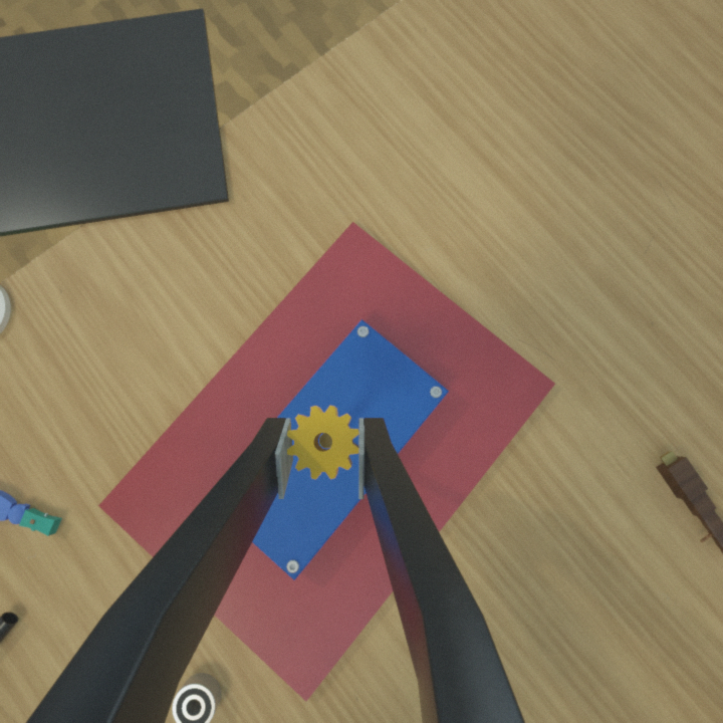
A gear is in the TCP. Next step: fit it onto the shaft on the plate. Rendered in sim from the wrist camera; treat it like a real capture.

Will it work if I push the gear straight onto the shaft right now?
Yes. It's lined up and straight, so guide it straight on.
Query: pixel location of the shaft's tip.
(326, 440)
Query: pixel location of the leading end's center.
(326, 440)
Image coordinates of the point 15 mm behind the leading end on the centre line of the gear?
(323, 441)
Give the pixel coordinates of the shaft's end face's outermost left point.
(319, 440)
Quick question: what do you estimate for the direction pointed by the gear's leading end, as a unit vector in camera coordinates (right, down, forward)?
[0.00, 0.14, 0.99]
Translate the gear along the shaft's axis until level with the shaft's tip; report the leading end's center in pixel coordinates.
(326, 440)
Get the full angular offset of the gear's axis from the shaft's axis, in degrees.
0°
